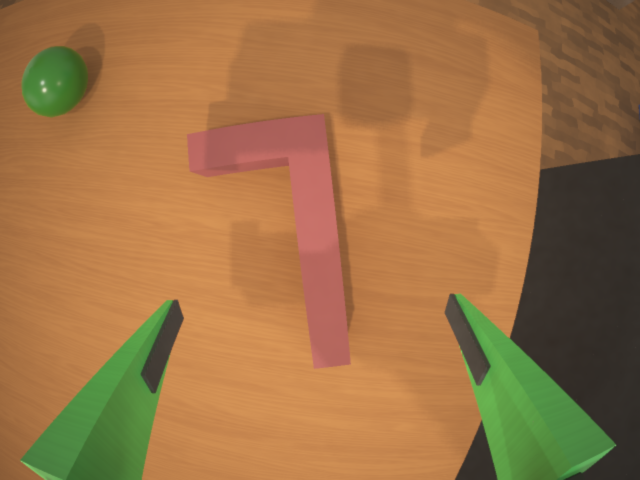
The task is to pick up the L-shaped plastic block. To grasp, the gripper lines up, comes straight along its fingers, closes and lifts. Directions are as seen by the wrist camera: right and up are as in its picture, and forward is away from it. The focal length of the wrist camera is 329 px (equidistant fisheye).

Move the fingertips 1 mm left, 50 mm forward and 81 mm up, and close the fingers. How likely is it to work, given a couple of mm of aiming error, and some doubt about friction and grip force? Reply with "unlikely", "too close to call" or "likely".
unlikely

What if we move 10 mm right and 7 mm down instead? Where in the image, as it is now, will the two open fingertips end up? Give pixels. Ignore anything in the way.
[208, 328] and [470, 319]

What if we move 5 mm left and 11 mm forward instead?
[181, 302] and [425, 298]
